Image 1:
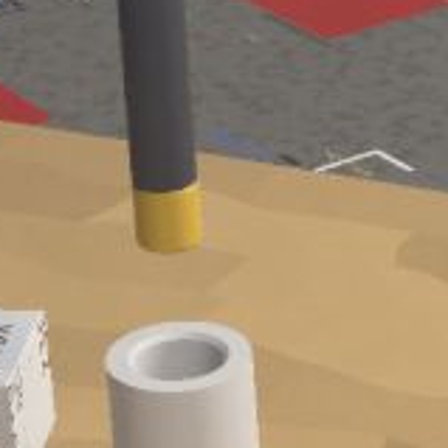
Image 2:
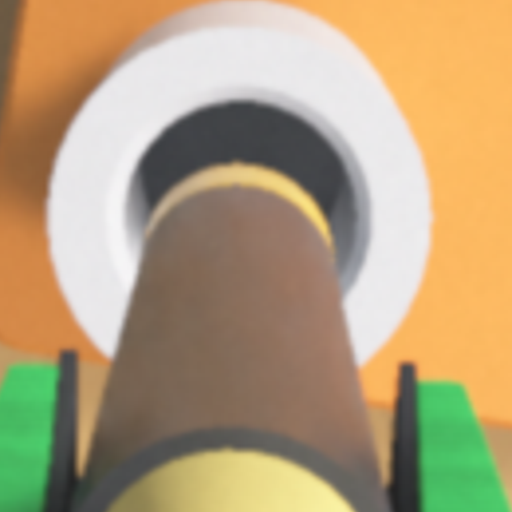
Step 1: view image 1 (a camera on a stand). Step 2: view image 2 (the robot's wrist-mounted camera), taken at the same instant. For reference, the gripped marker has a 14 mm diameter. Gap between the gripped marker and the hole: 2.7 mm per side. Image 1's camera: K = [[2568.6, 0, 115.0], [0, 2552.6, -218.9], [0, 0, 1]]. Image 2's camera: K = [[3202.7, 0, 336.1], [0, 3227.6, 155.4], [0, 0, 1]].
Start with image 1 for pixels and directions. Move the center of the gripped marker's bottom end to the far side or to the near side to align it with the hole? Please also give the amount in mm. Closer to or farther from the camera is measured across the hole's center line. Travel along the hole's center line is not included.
Near side, 0.1 mm
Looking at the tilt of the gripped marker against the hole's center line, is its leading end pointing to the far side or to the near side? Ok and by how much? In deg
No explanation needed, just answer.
0°
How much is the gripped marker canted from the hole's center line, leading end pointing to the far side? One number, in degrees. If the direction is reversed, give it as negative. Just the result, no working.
0
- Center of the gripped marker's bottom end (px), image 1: (169, 241)
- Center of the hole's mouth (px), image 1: (178, 355)
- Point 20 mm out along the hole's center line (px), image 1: (171, 270)
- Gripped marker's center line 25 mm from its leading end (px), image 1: (160, 132)
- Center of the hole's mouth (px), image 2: (239, 219)
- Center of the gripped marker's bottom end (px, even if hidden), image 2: (237, 259)
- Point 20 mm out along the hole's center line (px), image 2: (238, 248)
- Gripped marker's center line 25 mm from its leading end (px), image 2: (236, 305)
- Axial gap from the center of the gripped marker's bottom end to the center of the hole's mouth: 26.7 mm
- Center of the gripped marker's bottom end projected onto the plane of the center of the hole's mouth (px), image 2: (238, 218)
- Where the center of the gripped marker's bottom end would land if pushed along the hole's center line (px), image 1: (178, 355)
